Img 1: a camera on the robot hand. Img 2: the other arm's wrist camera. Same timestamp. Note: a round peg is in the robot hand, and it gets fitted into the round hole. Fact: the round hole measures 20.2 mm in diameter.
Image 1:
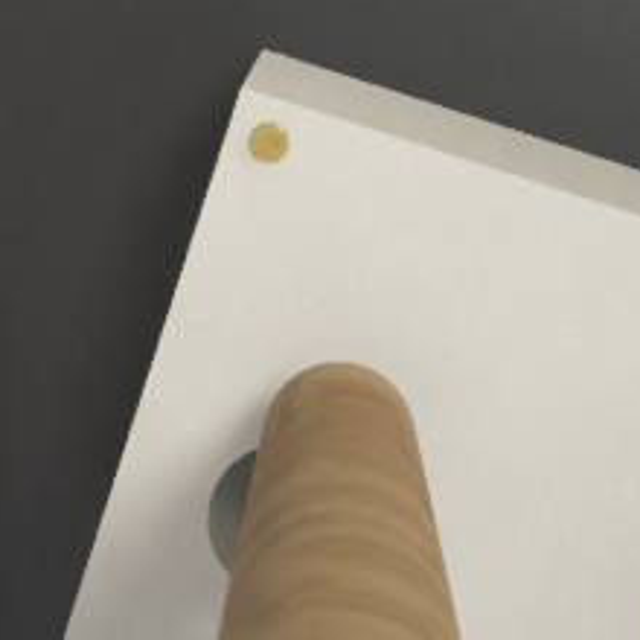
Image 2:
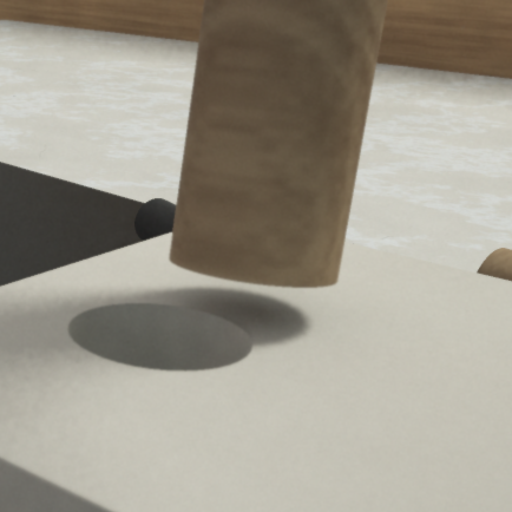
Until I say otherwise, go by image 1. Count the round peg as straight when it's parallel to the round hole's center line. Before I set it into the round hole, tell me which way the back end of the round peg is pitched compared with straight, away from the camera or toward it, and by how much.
Toward the camera by 7°
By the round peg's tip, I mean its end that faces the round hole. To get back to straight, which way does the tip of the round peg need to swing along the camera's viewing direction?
Toward the camera
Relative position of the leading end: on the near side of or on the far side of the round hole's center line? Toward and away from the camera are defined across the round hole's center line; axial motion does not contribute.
Near side
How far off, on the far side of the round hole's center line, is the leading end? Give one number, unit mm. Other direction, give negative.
-13.0
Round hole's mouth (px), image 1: (285, 520)
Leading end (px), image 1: (338, 440)
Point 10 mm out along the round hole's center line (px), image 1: (282, 561)
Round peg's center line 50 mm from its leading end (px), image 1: (338, 615)
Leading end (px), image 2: (251, 268)
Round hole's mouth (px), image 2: (159, 334)
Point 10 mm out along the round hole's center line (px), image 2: (168, 248)
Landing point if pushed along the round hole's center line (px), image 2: (246, 311)
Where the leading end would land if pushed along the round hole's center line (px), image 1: (338, 423)
